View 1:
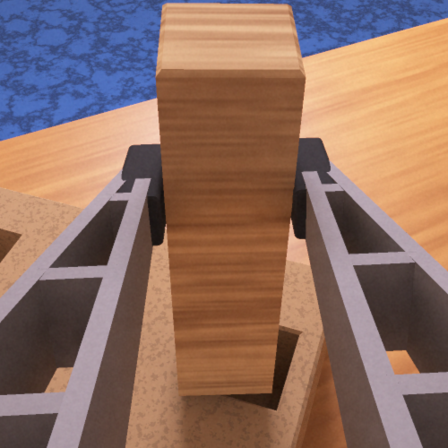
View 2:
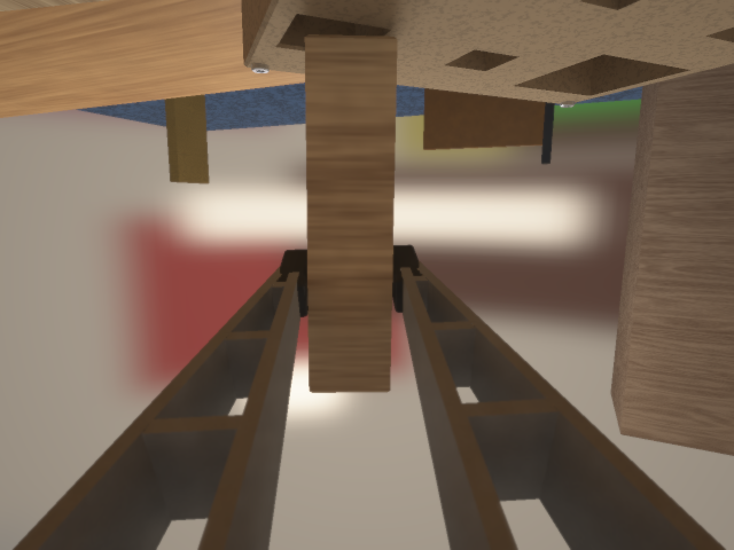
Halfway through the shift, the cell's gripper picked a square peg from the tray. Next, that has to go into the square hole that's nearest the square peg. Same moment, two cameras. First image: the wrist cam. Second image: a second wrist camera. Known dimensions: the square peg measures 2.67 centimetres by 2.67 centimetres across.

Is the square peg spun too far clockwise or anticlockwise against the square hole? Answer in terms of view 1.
anticlockwise
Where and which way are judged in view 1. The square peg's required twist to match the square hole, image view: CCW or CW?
CW
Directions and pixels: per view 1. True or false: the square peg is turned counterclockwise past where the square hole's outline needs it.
True
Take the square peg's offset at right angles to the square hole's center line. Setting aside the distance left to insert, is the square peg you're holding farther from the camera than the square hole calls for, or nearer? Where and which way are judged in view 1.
Nearer
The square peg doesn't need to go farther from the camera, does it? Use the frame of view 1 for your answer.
Yes, it does.
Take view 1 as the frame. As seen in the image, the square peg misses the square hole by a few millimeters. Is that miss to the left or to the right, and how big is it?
To the left, 6.6 mm
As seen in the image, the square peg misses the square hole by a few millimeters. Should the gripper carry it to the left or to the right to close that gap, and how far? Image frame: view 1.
To the right, 6.6 mm
